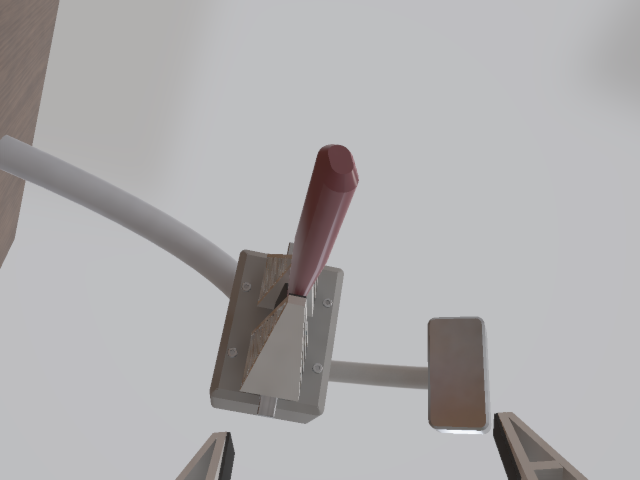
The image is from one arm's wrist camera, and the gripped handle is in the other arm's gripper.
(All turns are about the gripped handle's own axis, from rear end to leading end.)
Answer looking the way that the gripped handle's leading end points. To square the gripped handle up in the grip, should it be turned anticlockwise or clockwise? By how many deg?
Anticlockwise, 19°
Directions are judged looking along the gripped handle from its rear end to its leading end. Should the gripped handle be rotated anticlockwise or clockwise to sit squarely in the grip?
Anticlockwise
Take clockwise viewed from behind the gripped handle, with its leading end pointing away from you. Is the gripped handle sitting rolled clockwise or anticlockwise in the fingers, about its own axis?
Clockwise
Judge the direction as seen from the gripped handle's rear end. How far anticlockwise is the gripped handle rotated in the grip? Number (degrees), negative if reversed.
-19
